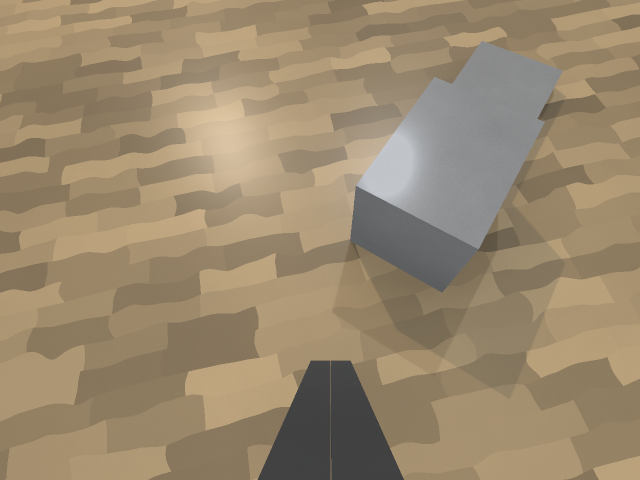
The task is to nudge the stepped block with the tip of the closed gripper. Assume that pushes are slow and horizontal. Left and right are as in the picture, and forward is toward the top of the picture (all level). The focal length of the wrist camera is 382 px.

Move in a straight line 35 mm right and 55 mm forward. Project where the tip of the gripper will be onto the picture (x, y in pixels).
(415, 225)

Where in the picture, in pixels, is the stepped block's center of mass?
(452, 165)

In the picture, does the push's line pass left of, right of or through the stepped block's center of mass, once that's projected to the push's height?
Through it

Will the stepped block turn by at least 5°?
No.
